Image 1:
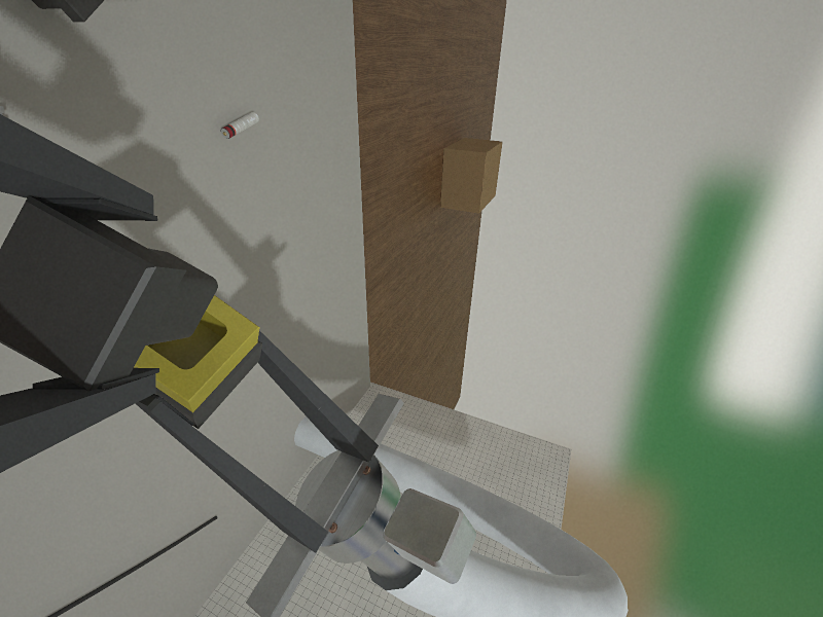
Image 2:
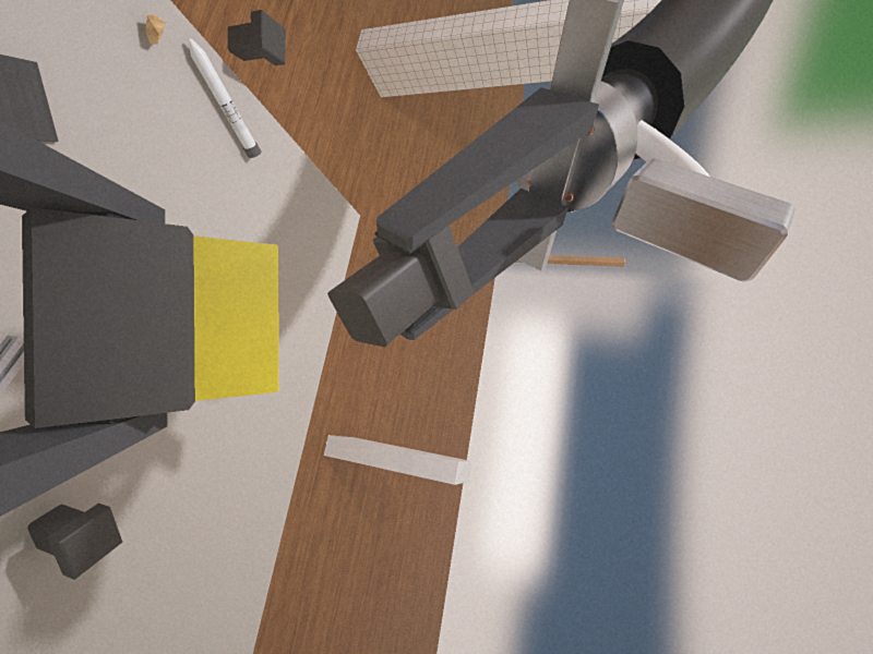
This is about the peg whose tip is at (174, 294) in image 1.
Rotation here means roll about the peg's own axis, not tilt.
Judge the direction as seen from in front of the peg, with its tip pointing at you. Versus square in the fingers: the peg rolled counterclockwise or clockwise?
counterclockwise
